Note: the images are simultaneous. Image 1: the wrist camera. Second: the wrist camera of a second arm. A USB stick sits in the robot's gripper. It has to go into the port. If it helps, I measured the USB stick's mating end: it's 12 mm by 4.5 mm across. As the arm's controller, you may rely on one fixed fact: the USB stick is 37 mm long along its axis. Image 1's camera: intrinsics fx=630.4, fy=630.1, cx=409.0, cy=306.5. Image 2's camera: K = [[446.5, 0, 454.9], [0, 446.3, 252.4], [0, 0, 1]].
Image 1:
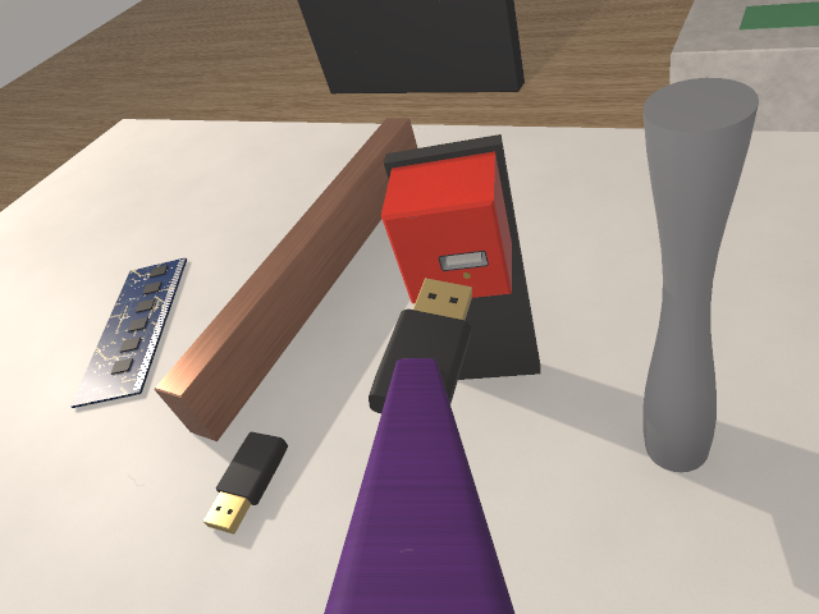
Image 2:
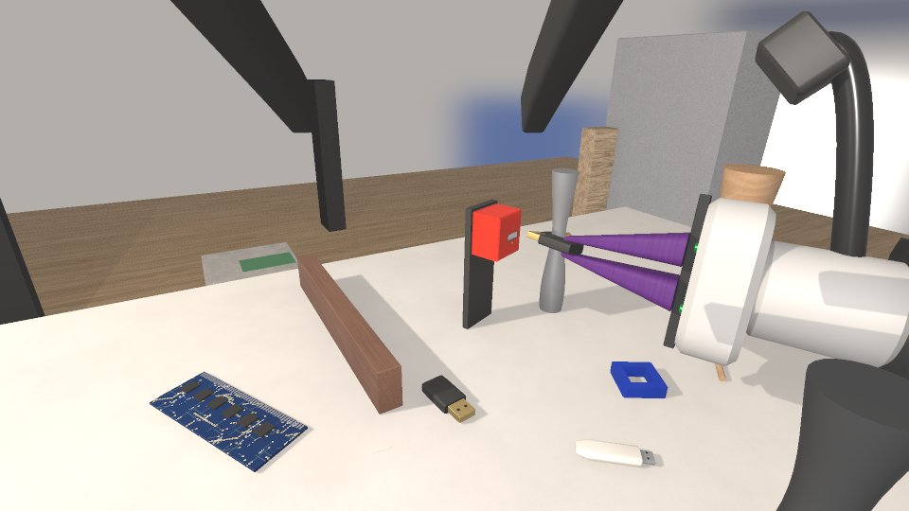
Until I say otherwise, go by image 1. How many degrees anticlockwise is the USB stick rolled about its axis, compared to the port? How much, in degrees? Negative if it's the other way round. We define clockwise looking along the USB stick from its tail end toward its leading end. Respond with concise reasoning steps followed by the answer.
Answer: Across its leading end, its midline runs from (425, 283) to (472, 292)
Matched to the port, that would run from (425, 287) to (471, 288)
So it's rolled about 14° clockwise
Answer: -14
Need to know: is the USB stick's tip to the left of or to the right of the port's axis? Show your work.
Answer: Leading end at (448, 288), port at (463, 261)
Gap along the axis ≈ 16.8 mm
Pushed straight in, it lands at (452, 244)
Its miss has a component of 12.1 px to the left
Scale that way ≈ 3.72 px/mm
Offset = 12.1 / 3.72 = 3.3 mm
Answer: Left
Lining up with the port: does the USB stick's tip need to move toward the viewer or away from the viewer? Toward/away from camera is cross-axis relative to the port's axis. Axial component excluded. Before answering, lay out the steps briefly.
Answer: Image 1: leading end at (448, 288), port at (463, 261)
Image 2: leading end at (532, 234), port at (512, 236)
Let g be the gap along the axis, d the offset away from image 1's camera, and s the offset to the right in image 1
s ≈ -3.2 mm
In image 1 it looks 6.9 mm out along the axis: 0.66 g + 0.75 d + 0.01 s = 6.9
In image 2 it looks -4.9 mm across the axis (down is positive): 0.99 d - 0.13 s = -4.9
Solving: g = 16.6 mm, d = -5.4 mm
Answer: Away
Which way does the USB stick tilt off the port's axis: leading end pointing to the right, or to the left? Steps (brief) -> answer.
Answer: Leading end at (448, 288)
20 mm back along its center line: (427, 349)
If it were straight, that would be at (442, 349)
The difference has a component of 15.6 px to the left
At about 4.42 px/mm, that's 15.6 / 4.42 = 3.5 mm
Its tail end leans asin(3.5 / 20) = 10° that way, so its leading end points to the right
Answer: Right
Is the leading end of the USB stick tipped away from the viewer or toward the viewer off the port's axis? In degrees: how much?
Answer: 3° toward
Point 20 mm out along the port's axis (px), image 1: (459, 313)
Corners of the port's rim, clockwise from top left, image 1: (439, 257), (484, 251), (487, 264), (443, 270)
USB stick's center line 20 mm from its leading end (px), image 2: (555, 242)
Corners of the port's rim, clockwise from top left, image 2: (508, 235), (517, 230), (516, 237), (507, 241)
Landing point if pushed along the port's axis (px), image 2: (511, 228)
